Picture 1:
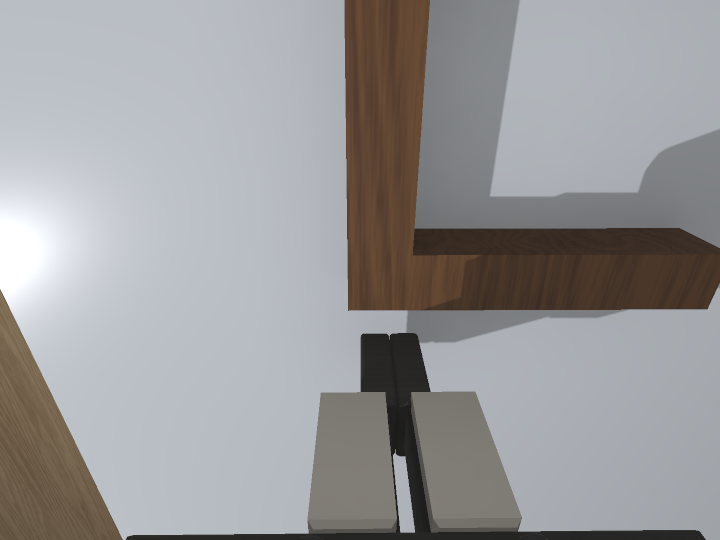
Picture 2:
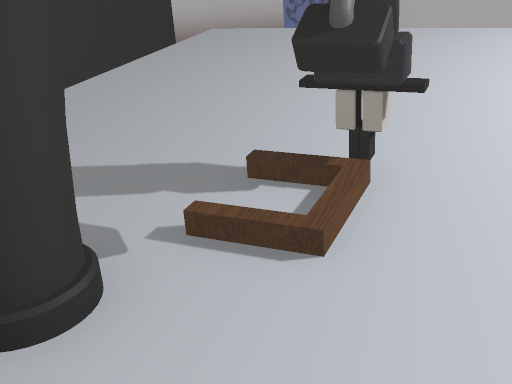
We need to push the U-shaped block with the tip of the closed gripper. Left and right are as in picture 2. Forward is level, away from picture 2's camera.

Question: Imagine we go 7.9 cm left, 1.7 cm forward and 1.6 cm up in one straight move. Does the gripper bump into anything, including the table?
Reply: No
